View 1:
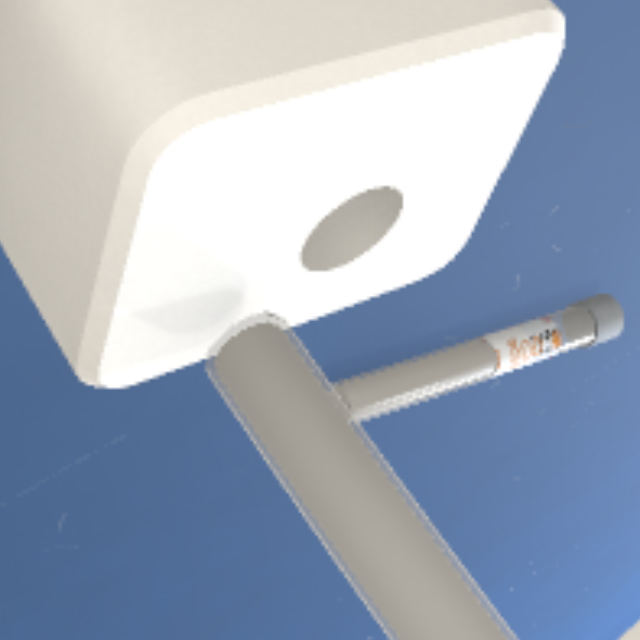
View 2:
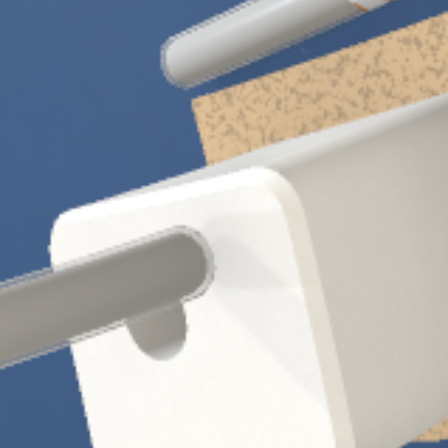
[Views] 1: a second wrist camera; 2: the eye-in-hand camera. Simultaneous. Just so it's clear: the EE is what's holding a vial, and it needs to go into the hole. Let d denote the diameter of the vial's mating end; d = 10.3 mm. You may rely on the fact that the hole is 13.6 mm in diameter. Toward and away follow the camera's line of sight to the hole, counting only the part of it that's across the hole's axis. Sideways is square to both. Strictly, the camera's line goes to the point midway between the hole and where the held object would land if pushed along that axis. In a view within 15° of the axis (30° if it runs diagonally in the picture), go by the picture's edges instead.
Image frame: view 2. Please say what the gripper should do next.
Move the vial 5.8 mm toward the bottom of the picture and 16.0 mm to the far side. Then guide it straight in.
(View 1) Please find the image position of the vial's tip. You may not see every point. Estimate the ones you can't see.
x=242, y=340
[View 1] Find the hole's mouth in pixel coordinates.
x=352, y=230
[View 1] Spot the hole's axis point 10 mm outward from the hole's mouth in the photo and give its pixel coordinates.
x=402, y=296
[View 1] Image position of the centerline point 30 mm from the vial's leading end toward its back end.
x=397, y=562
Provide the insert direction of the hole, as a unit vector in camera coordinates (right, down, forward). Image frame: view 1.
[-0.57, -0.68, 0.46]
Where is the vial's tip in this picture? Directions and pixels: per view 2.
x=191, y=260
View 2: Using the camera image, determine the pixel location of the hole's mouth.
x=154, y=317
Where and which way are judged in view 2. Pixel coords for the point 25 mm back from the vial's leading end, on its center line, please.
x=46, y=310
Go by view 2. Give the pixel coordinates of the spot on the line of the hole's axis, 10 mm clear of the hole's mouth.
x=102, y=336
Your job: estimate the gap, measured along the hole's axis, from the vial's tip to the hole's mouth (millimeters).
3.9 mm
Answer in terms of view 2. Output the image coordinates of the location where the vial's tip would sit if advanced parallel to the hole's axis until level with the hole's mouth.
x=210, y=252
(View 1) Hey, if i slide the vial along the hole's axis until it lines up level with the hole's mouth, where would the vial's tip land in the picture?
x=224, y=314
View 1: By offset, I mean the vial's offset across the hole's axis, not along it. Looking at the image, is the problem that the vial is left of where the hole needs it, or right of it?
It's left of it.
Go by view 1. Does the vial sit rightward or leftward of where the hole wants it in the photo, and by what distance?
Leftward, 17.0 mm
